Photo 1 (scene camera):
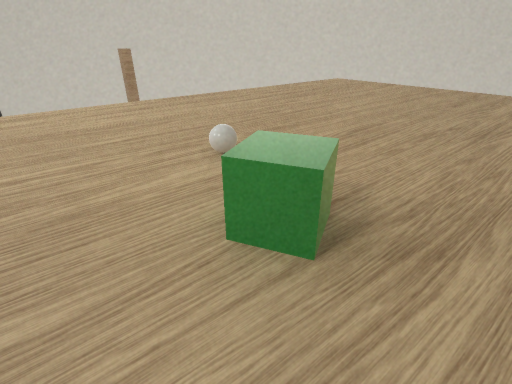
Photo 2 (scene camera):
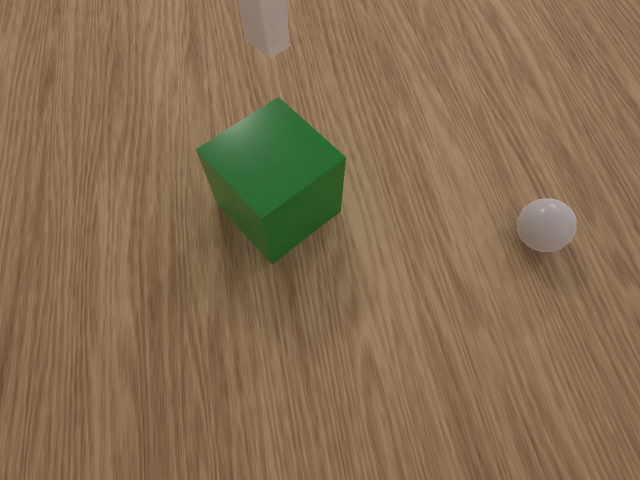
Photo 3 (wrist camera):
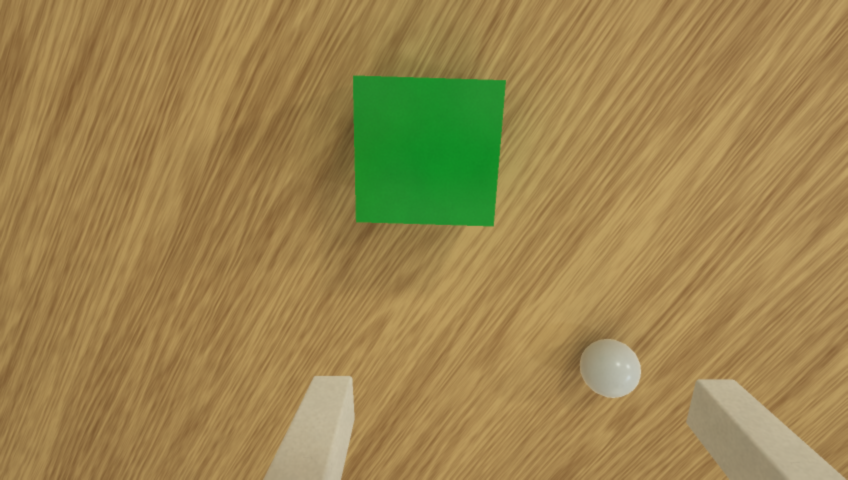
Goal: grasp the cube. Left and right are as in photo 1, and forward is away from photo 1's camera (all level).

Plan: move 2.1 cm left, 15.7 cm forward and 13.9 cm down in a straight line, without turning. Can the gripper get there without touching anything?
Yes
